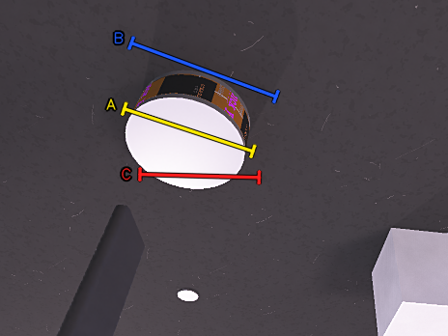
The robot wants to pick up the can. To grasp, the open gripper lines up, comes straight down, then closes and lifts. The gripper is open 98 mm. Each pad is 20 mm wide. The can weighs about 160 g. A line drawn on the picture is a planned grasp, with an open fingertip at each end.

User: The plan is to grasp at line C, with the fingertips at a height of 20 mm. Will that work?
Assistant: No.
